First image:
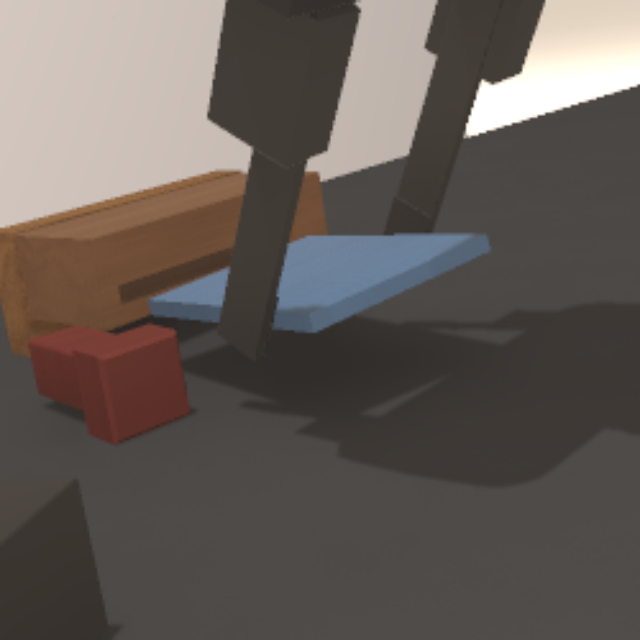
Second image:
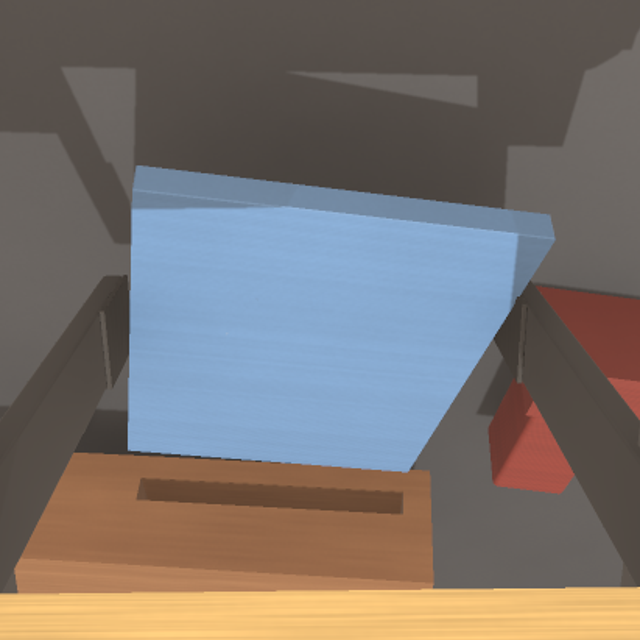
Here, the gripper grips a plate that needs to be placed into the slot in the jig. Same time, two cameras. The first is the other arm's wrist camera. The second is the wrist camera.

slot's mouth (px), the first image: (195, 268)
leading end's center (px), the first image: (233, 273)
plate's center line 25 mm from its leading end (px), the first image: (279, 275)
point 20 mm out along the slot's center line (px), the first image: (238, 271)
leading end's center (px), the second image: (270, 451)
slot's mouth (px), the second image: (269, 495)
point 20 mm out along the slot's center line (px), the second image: (265, 449)
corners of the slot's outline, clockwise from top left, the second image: (140, 477), (403, 491), (403, 514), (136, 499)
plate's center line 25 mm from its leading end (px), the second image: (288, 395)
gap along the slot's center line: 18.8 mm
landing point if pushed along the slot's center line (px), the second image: (274, 494)
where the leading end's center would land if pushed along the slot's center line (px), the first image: (193, 270)

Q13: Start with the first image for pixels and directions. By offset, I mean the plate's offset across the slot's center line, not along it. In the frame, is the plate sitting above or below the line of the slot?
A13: Below

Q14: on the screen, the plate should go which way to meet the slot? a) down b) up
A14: b

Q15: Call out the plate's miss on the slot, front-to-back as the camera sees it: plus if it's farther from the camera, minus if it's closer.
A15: -1.0 mm

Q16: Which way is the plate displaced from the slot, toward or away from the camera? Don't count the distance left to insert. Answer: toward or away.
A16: toward

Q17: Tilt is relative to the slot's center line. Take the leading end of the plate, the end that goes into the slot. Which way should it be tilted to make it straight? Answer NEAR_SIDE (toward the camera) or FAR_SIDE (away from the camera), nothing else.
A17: NEAR_SIDE

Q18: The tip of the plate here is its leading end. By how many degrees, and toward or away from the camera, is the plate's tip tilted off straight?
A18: 12.2 degrees, away from the camera.

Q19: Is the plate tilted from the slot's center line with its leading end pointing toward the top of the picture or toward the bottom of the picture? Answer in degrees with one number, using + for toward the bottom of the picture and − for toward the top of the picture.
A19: 1.1

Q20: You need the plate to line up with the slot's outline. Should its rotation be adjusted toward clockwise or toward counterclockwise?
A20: It should be adjusted toward clockwise.

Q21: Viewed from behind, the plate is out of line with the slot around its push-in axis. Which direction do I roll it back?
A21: Clockwise
